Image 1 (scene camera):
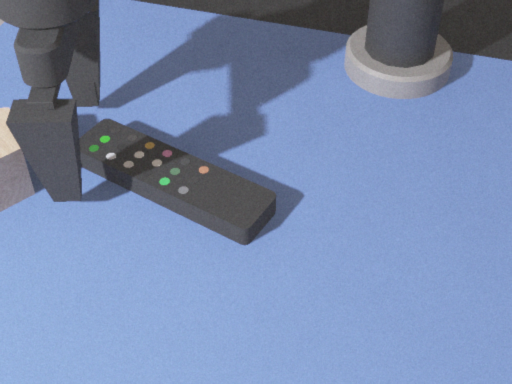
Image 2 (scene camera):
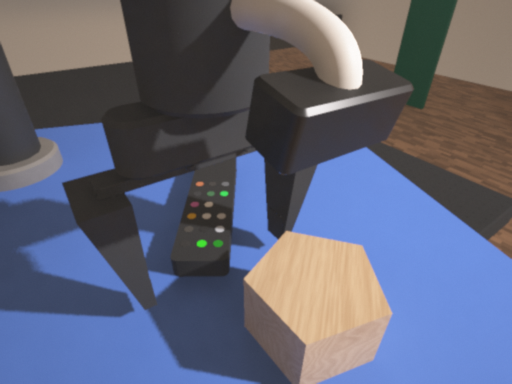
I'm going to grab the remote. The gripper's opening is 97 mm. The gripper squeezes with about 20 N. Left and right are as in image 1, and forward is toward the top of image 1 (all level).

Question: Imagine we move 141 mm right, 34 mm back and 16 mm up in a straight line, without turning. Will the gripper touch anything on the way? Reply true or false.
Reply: false
